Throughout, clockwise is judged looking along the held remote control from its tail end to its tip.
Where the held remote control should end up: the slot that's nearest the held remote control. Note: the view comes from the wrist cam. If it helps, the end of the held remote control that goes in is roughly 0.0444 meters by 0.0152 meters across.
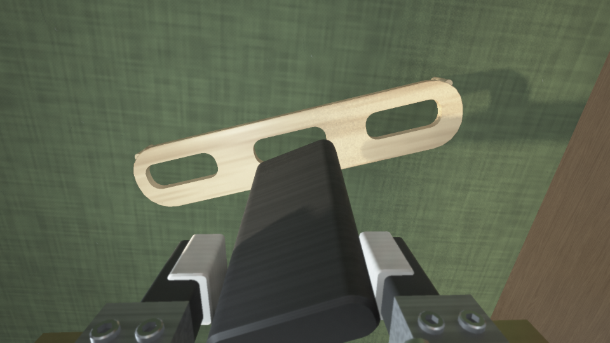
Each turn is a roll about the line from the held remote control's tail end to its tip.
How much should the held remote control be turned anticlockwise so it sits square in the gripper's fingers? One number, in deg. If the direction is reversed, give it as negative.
-23

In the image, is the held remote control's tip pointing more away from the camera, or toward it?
away
